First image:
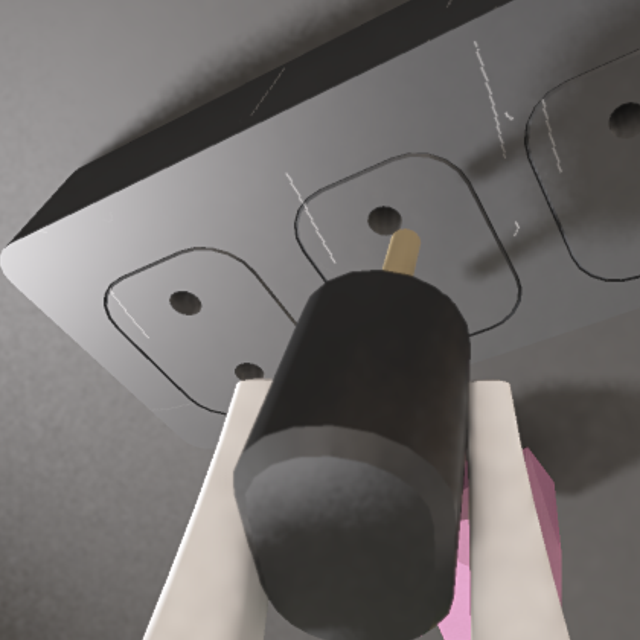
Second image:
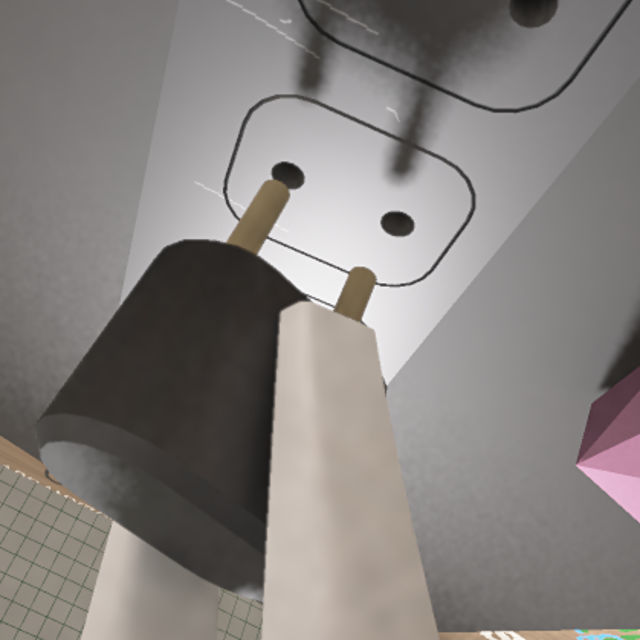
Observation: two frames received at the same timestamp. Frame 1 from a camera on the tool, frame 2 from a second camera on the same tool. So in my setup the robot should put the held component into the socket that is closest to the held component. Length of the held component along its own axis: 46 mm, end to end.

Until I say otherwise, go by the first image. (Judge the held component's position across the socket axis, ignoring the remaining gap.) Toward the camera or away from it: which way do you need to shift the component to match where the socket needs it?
Away

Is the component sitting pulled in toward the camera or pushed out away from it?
Pulled in toward the camera, 1.4 mm.

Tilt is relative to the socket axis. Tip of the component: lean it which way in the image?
Left

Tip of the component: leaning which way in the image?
Right

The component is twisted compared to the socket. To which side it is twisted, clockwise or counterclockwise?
Clockwise

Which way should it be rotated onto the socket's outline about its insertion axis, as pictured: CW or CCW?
CCW

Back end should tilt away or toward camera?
away

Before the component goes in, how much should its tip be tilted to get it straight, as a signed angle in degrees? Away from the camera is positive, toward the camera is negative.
-2°
